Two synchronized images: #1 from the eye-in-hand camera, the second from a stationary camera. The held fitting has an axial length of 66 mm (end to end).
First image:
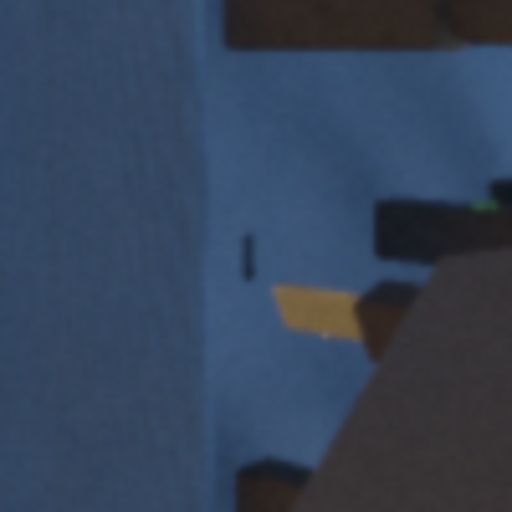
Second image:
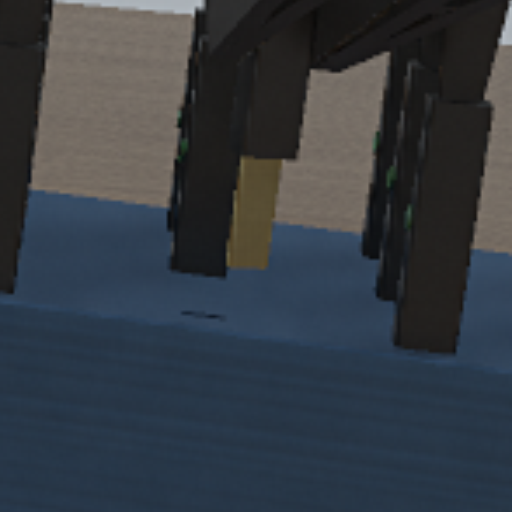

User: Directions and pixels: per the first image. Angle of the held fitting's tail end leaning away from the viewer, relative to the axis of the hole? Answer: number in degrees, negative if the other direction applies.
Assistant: -1
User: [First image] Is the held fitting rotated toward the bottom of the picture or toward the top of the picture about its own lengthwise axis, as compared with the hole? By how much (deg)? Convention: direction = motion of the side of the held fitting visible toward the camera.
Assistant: Unclear from this view: somewhere between 1° up and 32° down. A closer look or another angle would help.
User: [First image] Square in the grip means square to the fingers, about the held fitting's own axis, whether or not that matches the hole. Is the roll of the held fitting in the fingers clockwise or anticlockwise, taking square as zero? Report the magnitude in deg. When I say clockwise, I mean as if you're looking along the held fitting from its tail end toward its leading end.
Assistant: Can't tell exactly from this view: somewhere between 19° clockwise and 14° anticlockwise. A closer look or another angle would help.
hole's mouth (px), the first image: [248, 256]
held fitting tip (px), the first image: [283, 305]
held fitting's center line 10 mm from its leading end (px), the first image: [349, 315]
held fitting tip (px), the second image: [246, 266]
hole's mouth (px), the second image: [202, 315]
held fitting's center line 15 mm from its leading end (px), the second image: [263, 148]
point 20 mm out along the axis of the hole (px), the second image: [224, 158]
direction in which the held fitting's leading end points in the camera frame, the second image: [-0.11, 0.98, 0.16]
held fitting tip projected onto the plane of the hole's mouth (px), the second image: [238, 323]
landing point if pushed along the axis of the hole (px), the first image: [239, 298]
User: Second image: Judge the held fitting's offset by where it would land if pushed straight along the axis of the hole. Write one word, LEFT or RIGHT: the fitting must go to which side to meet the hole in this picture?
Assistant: LEFT
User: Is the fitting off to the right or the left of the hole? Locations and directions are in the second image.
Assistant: It's off to the right.
